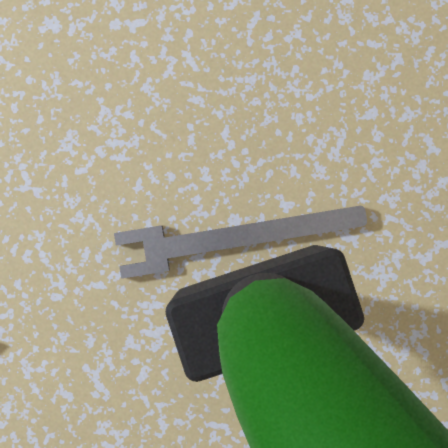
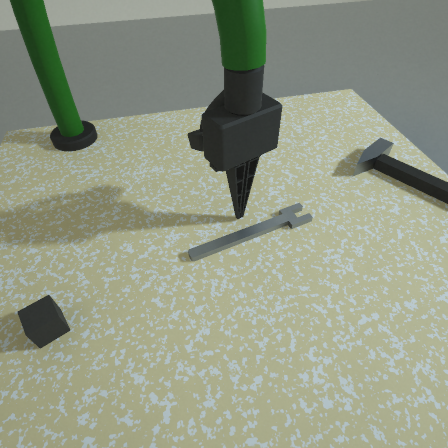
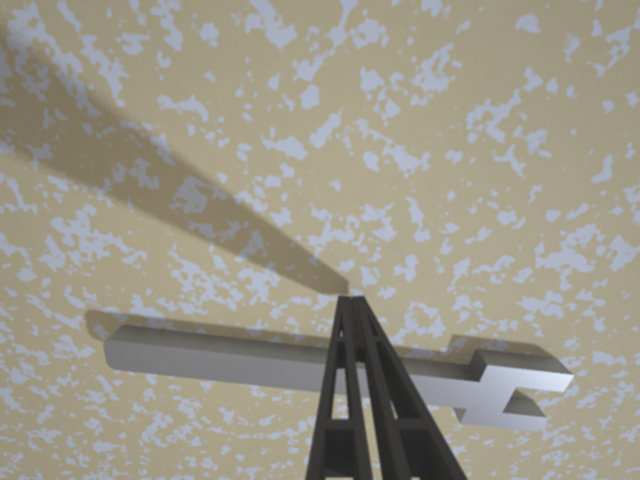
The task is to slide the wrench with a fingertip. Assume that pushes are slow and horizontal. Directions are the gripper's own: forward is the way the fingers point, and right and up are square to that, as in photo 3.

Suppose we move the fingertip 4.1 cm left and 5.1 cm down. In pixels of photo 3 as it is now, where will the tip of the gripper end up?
(261, 393)

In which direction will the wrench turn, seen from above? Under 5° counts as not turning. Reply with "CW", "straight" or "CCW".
CCW
